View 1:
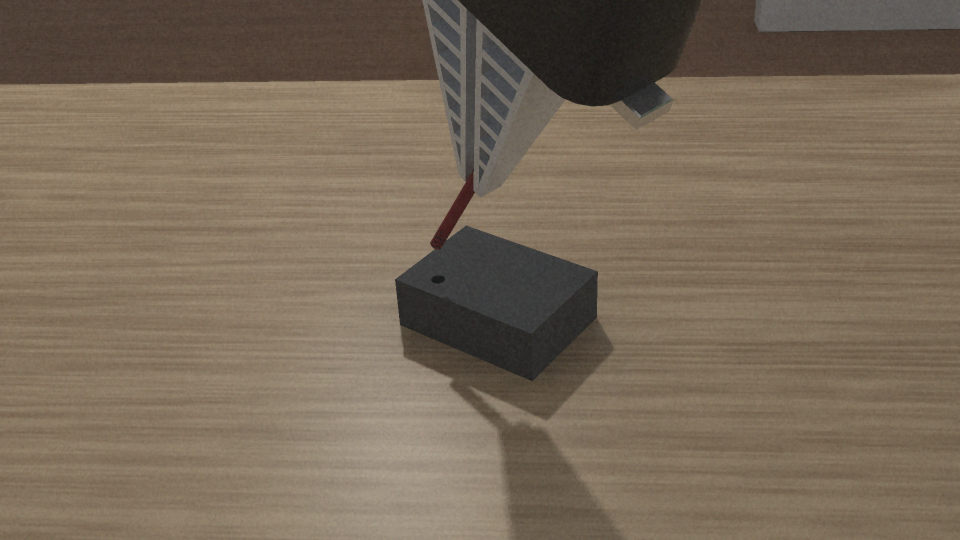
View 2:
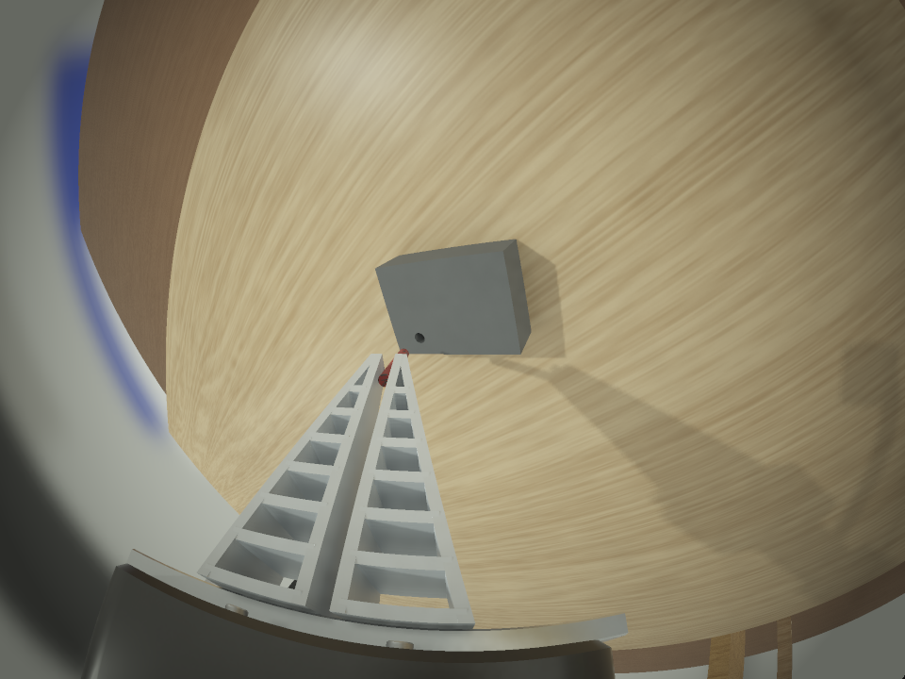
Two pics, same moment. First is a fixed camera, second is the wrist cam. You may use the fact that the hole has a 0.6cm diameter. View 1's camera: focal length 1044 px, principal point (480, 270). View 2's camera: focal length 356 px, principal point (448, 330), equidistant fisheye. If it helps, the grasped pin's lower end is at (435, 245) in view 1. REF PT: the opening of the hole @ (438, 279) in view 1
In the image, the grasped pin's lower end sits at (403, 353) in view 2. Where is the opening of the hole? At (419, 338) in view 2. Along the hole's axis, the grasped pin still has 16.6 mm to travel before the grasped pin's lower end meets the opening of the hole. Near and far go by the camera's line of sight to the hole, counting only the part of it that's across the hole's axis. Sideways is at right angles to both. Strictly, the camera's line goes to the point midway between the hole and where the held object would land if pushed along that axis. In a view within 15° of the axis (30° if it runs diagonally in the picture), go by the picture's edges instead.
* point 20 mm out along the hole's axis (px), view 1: (434, 239)
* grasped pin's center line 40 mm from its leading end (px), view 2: (388, 375)
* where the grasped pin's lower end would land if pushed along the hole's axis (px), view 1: (438, 279)
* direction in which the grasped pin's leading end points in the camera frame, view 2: [0.03, -0.15, 0.99]
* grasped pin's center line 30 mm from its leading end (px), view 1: (468, 190)
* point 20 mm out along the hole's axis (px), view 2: (400, 357)
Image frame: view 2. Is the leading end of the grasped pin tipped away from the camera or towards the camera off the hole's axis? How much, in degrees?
away, 29.5°
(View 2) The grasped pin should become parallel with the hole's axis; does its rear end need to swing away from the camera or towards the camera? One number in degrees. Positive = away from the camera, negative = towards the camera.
+29.5
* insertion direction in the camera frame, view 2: [0.40, -0.45, 0.80]
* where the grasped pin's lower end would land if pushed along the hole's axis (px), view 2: (419, 337)
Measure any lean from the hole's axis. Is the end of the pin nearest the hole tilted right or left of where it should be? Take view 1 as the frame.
left
